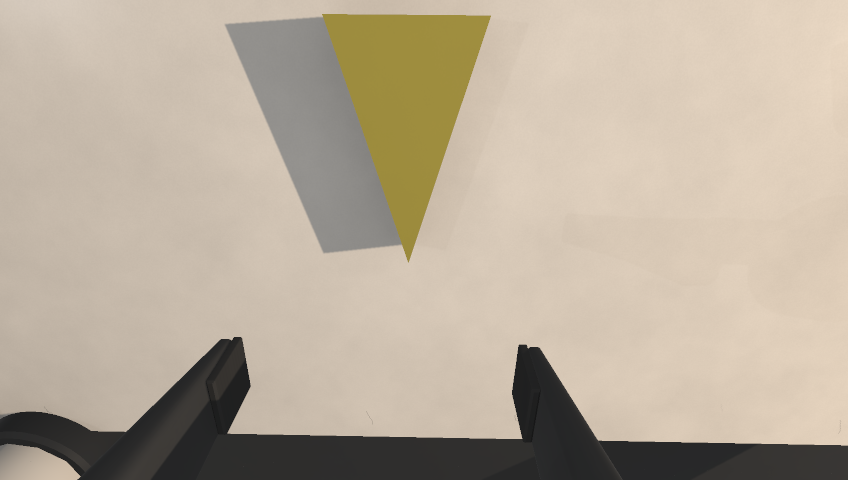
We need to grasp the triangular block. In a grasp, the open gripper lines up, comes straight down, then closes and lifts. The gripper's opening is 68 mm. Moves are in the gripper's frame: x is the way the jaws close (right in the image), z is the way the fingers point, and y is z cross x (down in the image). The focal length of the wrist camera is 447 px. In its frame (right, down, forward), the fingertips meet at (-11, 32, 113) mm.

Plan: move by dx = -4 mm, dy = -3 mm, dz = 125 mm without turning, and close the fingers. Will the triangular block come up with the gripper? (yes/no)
yes

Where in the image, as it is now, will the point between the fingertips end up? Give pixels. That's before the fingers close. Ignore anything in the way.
(396, 193)

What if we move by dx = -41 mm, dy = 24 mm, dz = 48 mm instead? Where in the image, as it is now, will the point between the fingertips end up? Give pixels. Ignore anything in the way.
(286, 326)

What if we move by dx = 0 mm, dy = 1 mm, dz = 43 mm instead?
(393, 281)

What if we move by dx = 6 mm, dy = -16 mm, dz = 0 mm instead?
(403, 312)

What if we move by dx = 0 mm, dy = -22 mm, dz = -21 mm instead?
(368, 347)

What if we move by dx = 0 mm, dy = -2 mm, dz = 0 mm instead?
(380, 360)
